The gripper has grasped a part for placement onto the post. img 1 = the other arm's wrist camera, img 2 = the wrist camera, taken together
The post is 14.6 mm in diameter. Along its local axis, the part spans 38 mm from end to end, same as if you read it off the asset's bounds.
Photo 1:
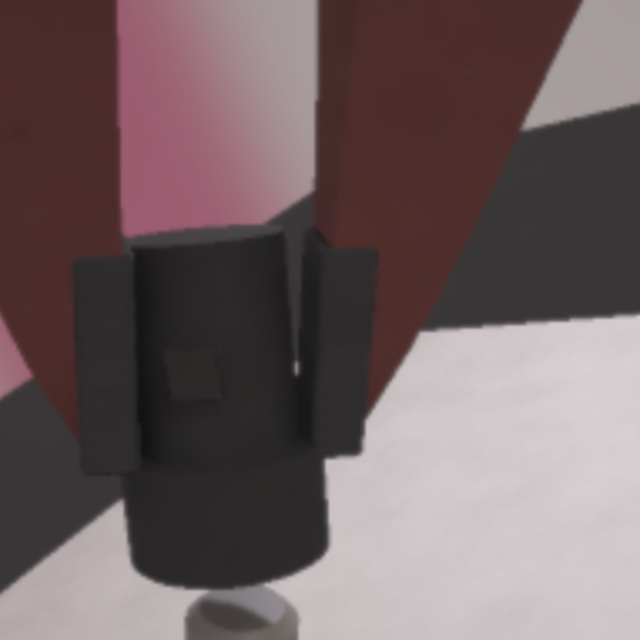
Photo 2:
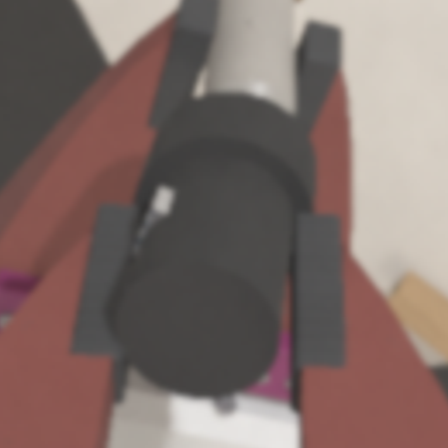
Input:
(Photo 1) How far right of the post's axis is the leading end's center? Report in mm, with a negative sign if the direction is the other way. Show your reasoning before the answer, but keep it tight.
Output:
Leading end at [230, 550], post at [242, 606]
Gap along the axis ≈ 8.6 mm
Pushed straight on, it lands at [229, 608]
Its miss has a component of 12.7 px left
Scale that way ≈ 7.93 px/mm
Offset = 12.7 / 7.93 = 1.6 mm
Final answer: -1.6

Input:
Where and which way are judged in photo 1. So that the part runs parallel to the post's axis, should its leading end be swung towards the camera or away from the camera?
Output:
away
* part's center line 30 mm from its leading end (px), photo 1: [207, 306]
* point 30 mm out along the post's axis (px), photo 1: [247, 388]
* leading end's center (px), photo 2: [233, 165]
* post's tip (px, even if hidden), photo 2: [247, 126]
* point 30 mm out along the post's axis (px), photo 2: [239, 276]
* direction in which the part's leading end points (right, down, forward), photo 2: [0.10, -0.37, 0.92]
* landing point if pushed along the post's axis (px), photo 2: [236, 127]
